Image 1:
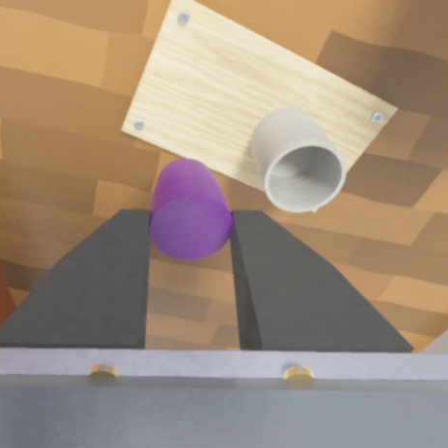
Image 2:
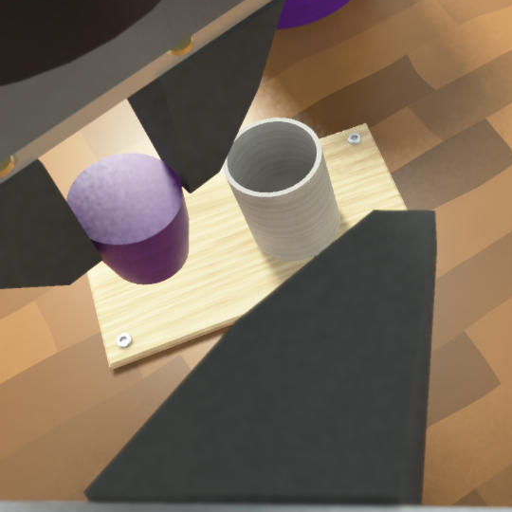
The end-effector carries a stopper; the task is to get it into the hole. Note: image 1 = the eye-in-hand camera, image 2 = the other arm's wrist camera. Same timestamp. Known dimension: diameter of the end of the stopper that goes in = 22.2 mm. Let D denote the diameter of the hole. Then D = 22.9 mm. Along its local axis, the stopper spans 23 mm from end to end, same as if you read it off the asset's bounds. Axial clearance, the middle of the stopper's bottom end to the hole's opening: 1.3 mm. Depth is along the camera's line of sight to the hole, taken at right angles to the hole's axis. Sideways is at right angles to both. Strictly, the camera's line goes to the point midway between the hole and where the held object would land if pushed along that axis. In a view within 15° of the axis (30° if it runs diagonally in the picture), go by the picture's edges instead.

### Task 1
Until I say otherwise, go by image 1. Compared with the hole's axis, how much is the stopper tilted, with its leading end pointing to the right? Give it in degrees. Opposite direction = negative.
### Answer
-2
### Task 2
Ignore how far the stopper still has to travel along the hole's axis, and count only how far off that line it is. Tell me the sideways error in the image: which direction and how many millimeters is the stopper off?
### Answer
Left, 36.6 mm
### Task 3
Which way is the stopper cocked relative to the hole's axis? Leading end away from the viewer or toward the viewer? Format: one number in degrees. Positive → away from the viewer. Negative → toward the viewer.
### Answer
-7
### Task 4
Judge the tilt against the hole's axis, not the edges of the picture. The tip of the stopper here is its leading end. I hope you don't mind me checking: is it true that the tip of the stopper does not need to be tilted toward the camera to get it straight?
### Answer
Yes
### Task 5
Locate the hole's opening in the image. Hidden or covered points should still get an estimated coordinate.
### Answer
(304, 179)
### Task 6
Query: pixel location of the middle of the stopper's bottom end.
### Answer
(184, 182)
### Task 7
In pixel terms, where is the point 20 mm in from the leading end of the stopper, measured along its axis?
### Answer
(190, 222)
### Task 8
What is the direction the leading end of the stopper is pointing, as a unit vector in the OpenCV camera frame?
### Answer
[-0.05, -0.67, 0.74]
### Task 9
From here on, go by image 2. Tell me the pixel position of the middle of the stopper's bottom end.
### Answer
(149, 251)
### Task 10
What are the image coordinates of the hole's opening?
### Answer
(272, 156)
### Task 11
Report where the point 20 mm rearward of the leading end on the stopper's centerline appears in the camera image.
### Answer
(128, 205)
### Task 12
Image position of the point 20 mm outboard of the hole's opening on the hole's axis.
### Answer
(253, 103)
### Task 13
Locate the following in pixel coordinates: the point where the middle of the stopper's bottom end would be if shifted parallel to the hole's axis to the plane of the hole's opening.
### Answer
(151, 254)
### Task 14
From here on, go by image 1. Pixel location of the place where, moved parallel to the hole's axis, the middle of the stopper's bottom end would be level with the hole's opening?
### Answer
(184, 180)
